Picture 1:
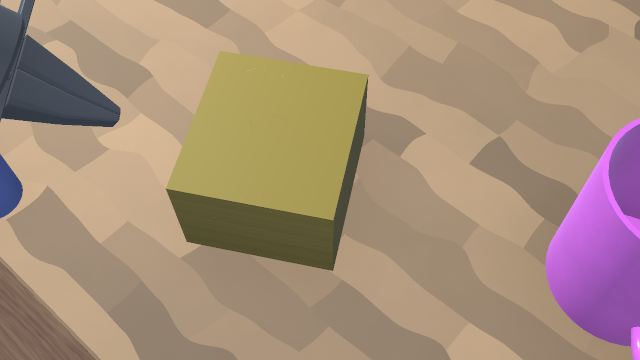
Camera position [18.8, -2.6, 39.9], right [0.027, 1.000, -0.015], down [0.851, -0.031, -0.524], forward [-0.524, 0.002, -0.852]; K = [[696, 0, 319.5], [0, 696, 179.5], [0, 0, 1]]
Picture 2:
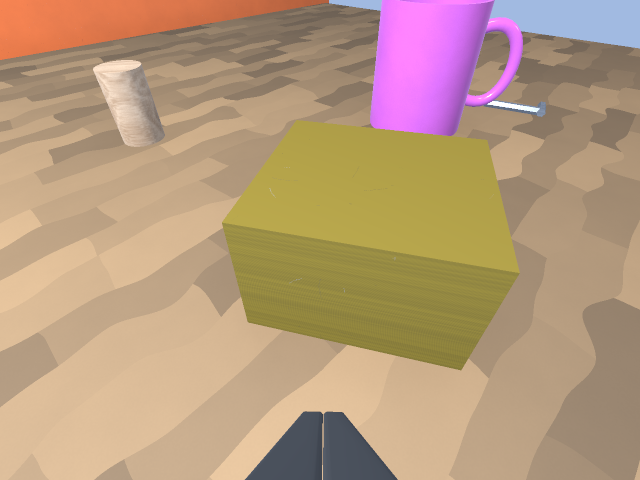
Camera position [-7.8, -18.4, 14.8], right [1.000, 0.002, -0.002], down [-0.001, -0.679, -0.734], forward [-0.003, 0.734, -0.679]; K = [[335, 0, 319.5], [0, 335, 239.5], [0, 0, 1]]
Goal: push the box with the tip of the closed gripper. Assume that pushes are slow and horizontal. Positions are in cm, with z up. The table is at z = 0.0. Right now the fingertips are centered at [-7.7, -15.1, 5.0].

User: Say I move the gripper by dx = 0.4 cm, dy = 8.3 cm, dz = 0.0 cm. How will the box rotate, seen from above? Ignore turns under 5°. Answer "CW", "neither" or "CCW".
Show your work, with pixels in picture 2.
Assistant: The push goes from [323, 424] to [330, 225].
In picture 2, it goes mostly up.
The center of mass is at [368, 230]. Projected to the push's height, it's at [372, 204].
The push's line passes left of the center of mass.
Pushing up, left of the center of mass, turns it clockwise.
Answer: CW

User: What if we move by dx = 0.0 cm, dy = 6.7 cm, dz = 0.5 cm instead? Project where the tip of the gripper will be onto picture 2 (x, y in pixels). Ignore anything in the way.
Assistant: [321, 242]

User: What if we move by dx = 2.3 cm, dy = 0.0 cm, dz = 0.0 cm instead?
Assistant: [409, 424]

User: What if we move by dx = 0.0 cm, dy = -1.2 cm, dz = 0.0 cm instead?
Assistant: [324, 476]
